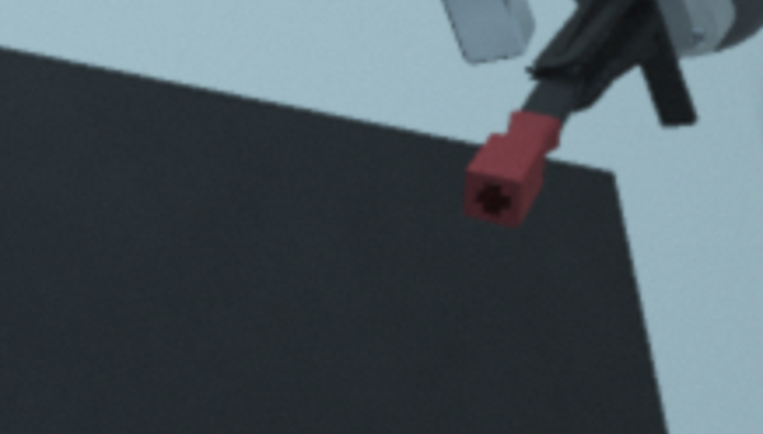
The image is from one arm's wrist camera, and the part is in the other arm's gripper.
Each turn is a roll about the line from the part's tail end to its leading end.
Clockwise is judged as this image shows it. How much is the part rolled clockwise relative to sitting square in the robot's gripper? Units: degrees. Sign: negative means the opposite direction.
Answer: 22.1
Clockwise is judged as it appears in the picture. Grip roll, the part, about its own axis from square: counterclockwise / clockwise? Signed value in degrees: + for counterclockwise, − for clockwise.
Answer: -22.1
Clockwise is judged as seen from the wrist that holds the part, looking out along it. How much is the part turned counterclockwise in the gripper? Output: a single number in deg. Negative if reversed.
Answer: 22.1
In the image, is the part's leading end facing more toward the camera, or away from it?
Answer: Toward
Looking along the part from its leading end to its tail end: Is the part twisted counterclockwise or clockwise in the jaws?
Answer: Clockwise
